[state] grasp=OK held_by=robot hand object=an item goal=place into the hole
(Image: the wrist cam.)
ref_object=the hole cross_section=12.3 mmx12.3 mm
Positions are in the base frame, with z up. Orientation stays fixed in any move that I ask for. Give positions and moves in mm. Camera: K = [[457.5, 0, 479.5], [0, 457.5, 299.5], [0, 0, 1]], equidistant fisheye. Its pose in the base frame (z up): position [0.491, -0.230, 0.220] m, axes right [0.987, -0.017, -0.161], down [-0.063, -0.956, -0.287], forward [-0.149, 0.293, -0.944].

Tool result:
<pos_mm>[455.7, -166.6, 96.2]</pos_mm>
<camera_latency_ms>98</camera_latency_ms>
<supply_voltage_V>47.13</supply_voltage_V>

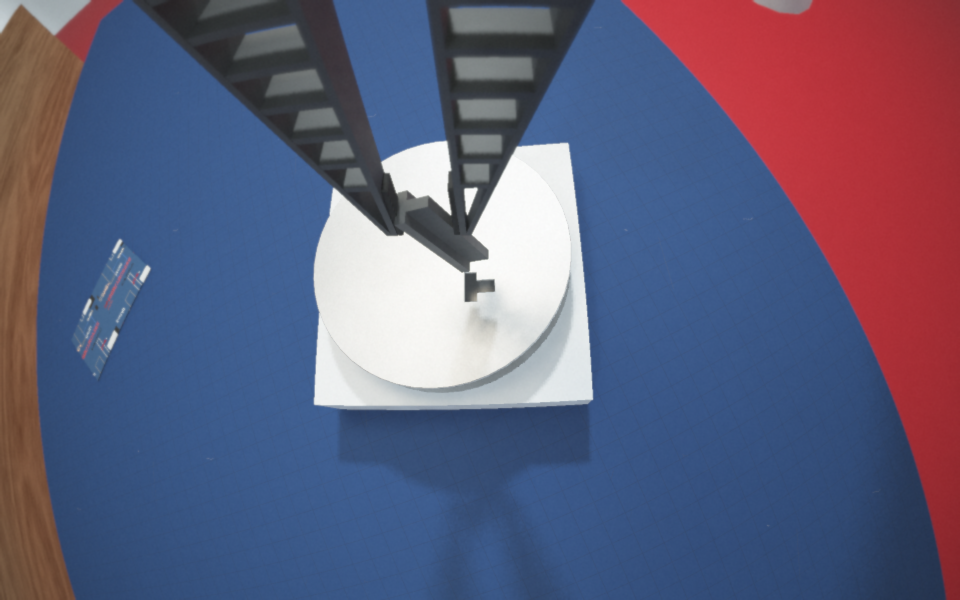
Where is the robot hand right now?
[455.7, -166.6, 96.2]

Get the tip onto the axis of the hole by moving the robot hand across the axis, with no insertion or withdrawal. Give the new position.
[453.8, -170.9, 96.2]
